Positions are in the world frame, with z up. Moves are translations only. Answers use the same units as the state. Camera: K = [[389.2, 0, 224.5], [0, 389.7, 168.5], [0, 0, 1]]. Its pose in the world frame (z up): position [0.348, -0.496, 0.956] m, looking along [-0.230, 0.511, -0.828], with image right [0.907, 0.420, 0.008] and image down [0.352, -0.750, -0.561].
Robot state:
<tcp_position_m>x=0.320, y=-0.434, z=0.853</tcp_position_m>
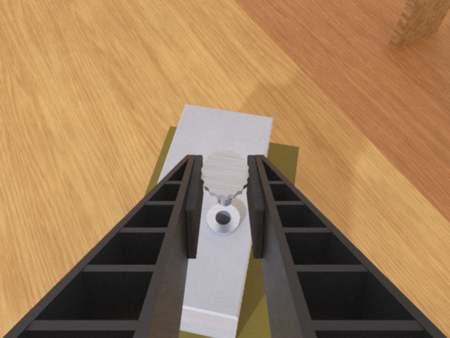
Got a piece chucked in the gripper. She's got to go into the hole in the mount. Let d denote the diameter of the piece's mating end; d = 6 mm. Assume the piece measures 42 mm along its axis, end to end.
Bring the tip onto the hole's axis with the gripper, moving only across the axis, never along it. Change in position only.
x=0.001, y=-0.004, z=0.000

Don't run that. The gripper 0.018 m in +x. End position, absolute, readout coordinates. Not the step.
x=0.338, y=-0.434, z=0.853
